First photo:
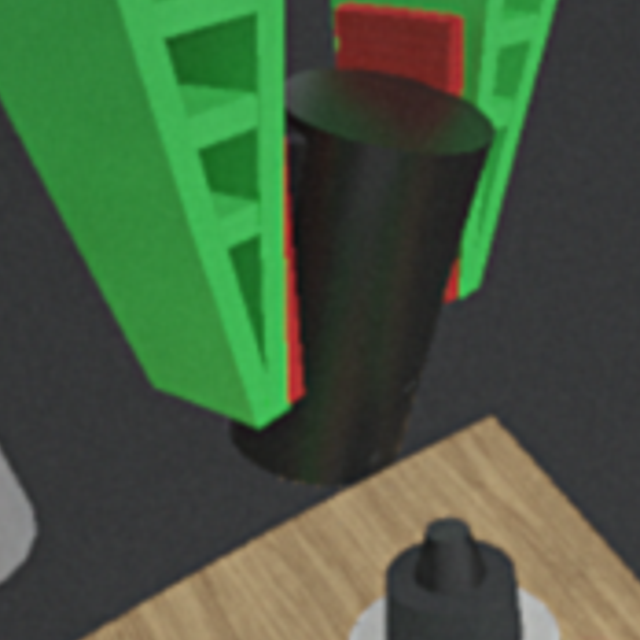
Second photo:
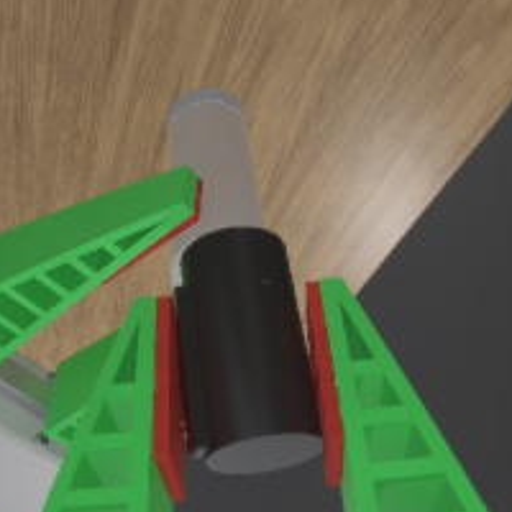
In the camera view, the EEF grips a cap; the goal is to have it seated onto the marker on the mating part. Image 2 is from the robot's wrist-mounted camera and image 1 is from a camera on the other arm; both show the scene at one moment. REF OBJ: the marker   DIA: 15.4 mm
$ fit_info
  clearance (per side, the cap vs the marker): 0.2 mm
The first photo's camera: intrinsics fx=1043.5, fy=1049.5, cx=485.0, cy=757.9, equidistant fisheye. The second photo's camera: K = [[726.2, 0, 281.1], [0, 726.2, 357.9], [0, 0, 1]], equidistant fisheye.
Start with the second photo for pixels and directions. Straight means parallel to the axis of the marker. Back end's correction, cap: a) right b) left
b

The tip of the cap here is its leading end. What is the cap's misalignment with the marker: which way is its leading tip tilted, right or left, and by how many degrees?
Left, 2 degrees

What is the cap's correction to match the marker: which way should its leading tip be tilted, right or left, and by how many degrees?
Right, 2 degrees

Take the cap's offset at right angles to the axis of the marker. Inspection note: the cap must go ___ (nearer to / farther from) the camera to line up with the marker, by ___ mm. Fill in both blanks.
Farther from, 19.7 mm

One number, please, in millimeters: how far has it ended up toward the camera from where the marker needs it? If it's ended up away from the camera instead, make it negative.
+19.7 mm

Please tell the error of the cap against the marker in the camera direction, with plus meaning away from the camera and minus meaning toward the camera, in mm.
-19.7 mm

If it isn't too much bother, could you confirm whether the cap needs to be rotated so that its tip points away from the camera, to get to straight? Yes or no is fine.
Yes

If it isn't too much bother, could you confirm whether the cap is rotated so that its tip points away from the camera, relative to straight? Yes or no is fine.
No

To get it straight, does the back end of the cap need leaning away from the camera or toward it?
Toward the camera

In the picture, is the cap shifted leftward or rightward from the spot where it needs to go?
It's shifted rightward.

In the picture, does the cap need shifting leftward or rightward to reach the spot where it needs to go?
It needs shifting leftward.
